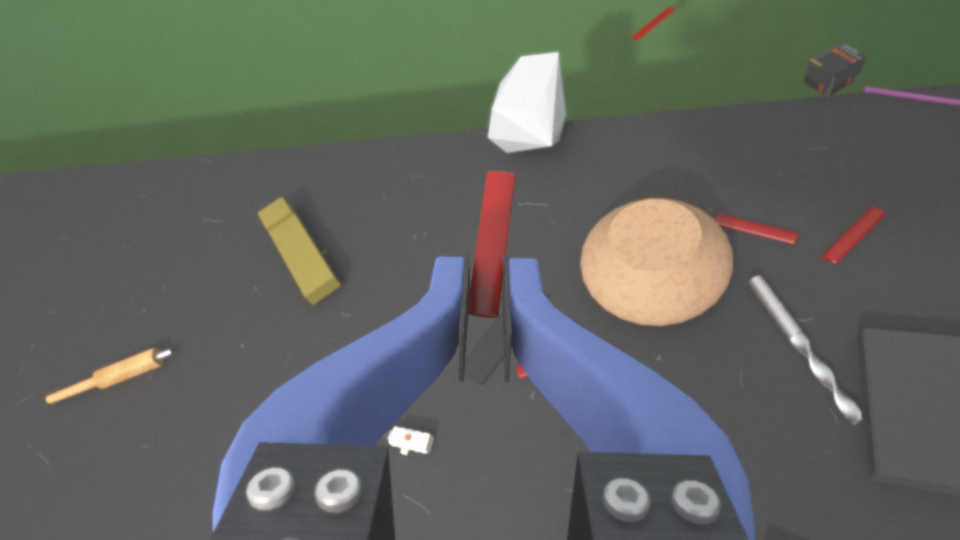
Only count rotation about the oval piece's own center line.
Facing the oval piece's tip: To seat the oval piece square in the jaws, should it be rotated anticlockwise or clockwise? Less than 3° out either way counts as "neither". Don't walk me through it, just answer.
neither
